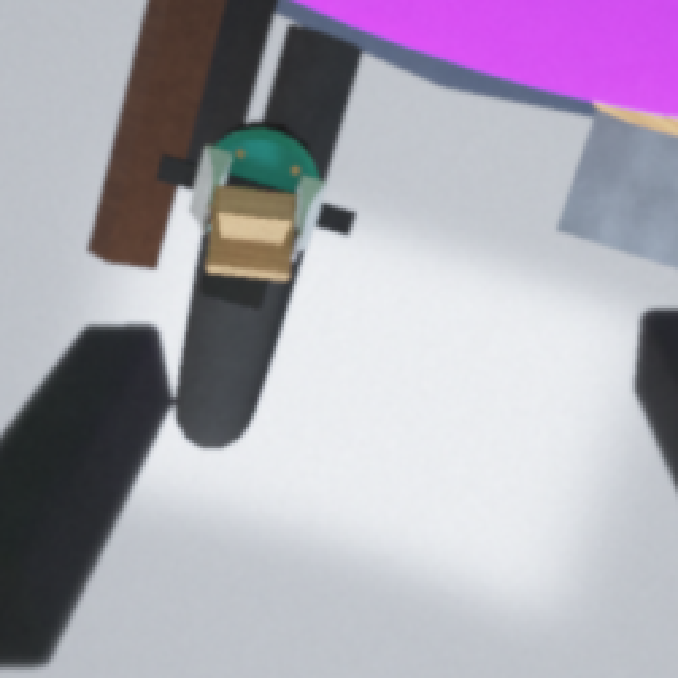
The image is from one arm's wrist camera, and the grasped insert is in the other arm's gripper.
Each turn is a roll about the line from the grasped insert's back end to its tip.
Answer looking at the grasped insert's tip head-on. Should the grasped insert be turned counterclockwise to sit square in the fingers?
no
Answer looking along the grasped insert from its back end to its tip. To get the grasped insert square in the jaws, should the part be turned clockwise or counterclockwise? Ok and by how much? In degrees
9 deg counterclockwise
